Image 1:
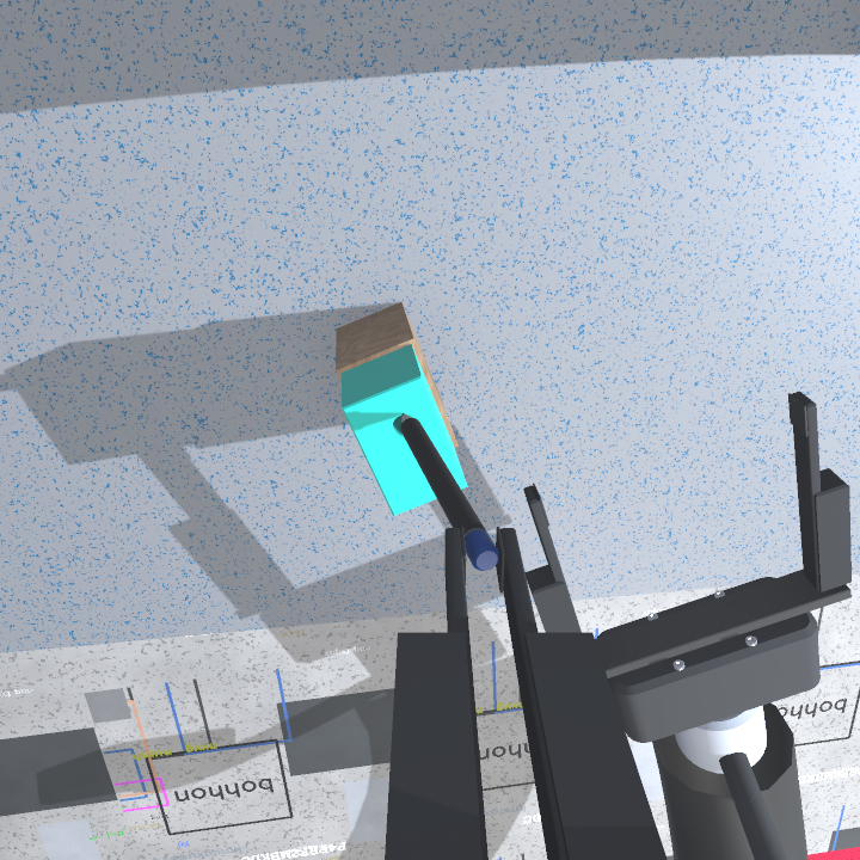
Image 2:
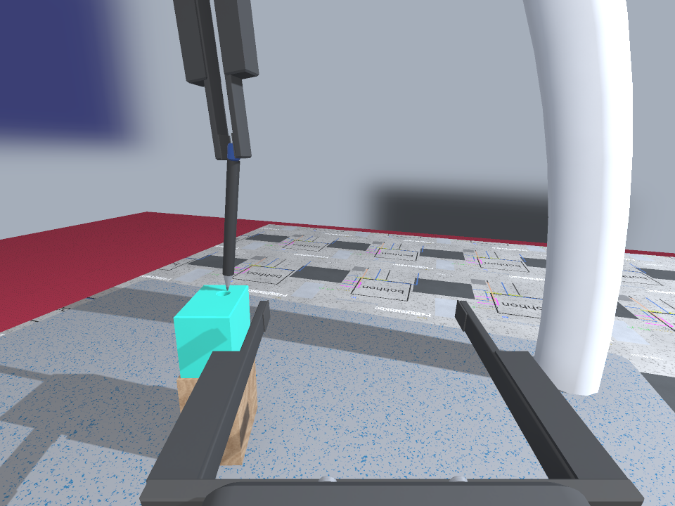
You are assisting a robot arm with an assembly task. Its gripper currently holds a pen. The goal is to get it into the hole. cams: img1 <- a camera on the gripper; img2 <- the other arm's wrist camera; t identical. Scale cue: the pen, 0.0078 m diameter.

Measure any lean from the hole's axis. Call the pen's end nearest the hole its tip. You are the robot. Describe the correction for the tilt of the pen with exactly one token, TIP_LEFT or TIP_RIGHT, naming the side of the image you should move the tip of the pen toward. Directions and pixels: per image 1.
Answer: TIP_RIGHT
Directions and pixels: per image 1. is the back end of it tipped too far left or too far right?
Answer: right
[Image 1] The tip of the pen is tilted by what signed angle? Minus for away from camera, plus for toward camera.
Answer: +2°
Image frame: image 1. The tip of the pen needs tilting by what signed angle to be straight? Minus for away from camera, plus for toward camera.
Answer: -2°
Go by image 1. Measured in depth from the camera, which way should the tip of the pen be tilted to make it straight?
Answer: Away from the camera
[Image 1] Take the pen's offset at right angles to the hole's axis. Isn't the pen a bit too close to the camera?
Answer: Yes
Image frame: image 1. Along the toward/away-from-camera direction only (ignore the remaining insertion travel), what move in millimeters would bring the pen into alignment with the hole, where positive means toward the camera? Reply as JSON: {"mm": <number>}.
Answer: {"mm": -5}
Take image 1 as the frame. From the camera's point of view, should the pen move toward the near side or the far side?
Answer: Toward the far side.
